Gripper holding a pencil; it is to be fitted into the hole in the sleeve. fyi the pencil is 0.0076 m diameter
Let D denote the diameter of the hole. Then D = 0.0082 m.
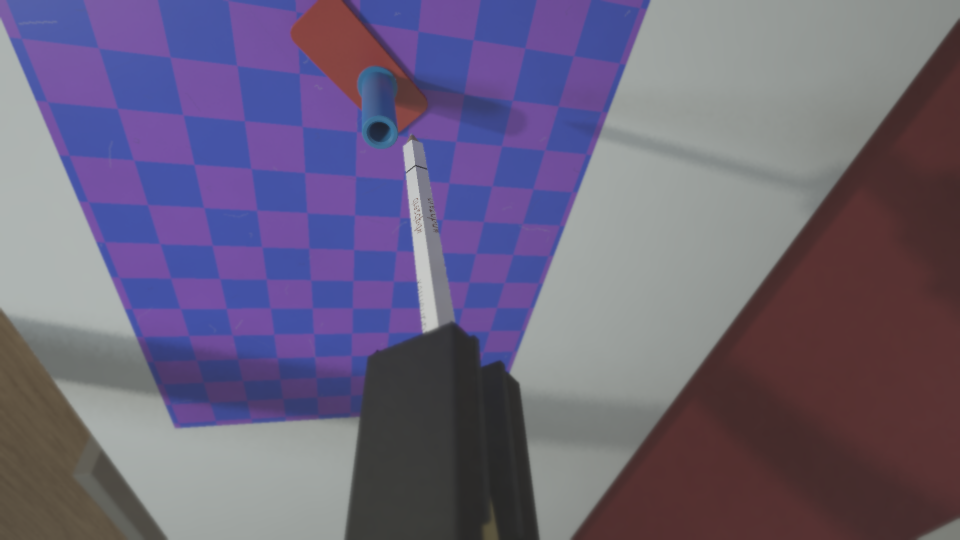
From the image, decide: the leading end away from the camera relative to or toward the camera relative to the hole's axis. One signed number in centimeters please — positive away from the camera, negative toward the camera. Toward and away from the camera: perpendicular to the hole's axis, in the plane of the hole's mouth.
-0.37
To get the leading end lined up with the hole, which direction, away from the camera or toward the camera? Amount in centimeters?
0.37 cm away
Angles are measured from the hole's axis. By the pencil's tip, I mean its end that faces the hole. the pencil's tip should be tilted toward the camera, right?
yes
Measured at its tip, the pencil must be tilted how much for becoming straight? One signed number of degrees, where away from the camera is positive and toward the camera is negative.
-2.4°
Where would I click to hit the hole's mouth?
x=380, y=133
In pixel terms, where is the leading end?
x=411, y=134
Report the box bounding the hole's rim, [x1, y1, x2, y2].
[369, 122, 391, 143]
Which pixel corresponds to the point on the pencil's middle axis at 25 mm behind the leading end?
x=416, y=166
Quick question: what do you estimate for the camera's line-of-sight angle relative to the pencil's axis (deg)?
23.6
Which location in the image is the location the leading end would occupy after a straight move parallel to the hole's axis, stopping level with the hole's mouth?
x=409, y=122
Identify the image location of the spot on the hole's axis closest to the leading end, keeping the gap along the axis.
x=381, y=145
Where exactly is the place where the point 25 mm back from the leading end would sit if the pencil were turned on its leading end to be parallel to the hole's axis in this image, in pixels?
x=417, y=169
